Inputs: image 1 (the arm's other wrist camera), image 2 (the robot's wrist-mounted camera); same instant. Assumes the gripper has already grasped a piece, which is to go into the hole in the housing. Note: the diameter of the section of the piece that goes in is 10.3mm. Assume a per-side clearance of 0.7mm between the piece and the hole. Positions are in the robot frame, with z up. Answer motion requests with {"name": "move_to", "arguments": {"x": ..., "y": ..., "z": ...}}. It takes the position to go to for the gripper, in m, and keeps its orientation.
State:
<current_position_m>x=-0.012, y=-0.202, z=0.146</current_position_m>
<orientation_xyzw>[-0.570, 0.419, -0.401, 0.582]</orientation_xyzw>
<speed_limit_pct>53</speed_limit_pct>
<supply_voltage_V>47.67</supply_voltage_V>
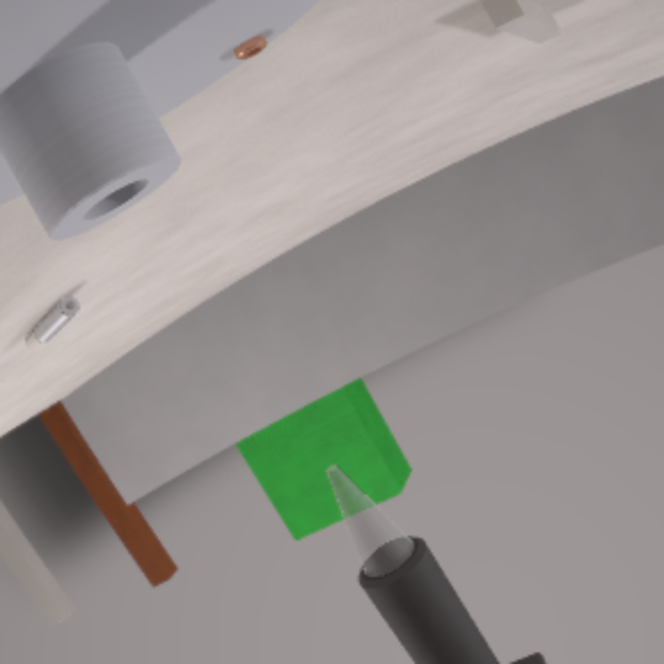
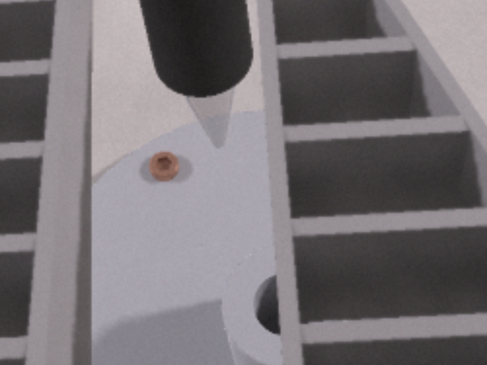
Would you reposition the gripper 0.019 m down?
{"name": "move_to", "arguments": {"x": -0.012, "y": -0.202, "z": 0.127}}
